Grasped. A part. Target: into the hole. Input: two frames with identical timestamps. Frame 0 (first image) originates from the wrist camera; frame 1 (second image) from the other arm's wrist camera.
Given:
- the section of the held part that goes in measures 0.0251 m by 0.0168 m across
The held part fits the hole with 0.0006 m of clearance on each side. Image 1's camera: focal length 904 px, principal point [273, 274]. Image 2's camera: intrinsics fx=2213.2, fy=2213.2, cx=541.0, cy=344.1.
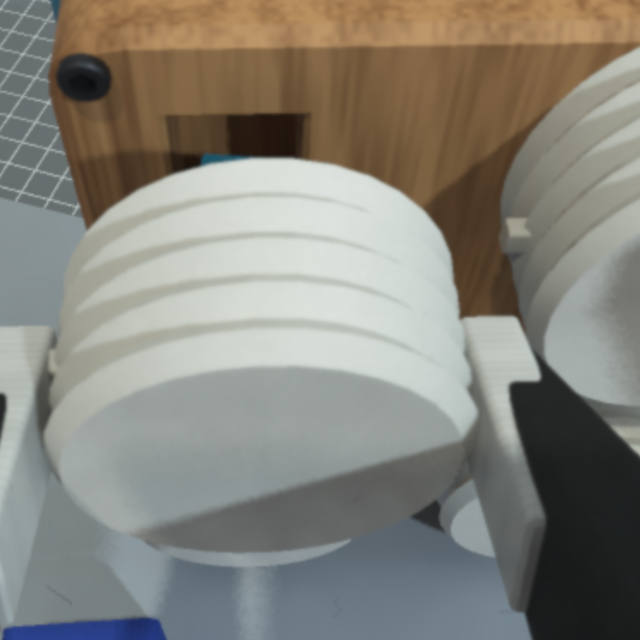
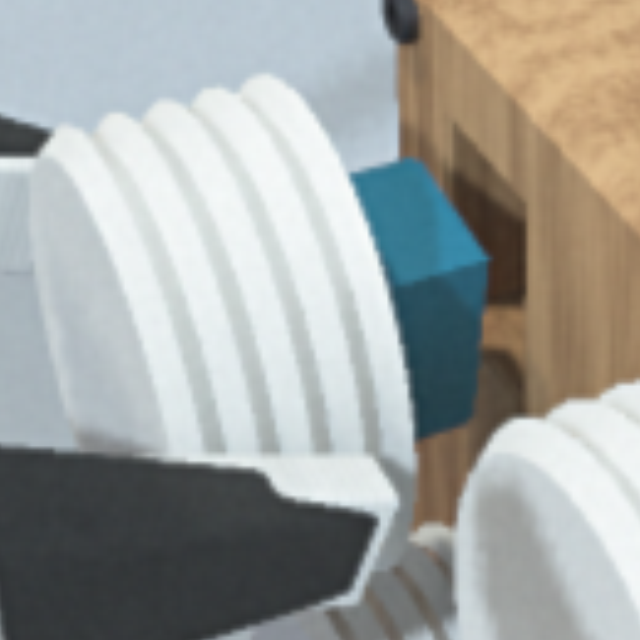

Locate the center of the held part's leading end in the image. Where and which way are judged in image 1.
[255, 216]
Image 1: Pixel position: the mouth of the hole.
[237, 184]
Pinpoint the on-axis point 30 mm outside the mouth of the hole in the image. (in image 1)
[238, 372]
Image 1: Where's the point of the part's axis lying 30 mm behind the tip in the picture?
[259, 413]
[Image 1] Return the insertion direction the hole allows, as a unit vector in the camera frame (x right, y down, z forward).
[-0.03, -0.82, 0.57]
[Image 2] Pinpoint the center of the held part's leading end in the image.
[448, 290]
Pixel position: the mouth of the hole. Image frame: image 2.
[483, 261]
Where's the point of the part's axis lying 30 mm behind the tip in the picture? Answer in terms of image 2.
[182, 372]
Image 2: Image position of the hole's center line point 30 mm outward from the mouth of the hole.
[223, 340]
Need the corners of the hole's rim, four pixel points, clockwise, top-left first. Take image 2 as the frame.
[445, 117], [523, 206], [520, 402], [448, 309]
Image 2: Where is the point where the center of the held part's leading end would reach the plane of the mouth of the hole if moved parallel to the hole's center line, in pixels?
[493, 276]
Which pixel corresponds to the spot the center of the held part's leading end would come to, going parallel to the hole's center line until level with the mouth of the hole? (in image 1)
[254, 186]
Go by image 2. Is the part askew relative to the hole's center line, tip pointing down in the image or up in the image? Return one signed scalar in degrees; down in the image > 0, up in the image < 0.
0
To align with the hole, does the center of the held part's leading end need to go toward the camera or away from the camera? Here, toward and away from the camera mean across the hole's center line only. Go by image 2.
Away
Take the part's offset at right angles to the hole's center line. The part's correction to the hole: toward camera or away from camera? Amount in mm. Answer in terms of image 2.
Away from camera, 1.5 mm.
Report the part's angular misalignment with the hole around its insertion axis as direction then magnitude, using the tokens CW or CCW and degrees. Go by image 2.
CW 8
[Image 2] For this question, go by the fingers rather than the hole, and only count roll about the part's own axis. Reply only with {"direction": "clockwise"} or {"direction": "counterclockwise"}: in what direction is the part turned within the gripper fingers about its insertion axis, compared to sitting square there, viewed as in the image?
{"direction": "clockwise"}
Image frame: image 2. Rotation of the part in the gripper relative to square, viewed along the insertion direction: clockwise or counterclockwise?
Clockwise
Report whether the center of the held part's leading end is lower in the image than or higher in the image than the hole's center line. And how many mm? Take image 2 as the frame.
Lower, 1.9 mm
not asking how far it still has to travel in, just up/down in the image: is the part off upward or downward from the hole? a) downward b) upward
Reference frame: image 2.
a
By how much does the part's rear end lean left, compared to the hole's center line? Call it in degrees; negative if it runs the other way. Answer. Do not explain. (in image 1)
0
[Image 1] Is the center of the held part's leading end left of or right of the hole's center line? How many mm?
Right, 2.4 mm
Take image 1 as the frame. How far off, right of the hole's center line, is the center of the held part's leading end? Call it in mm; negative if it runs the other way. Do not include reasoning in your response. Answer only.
+2.4
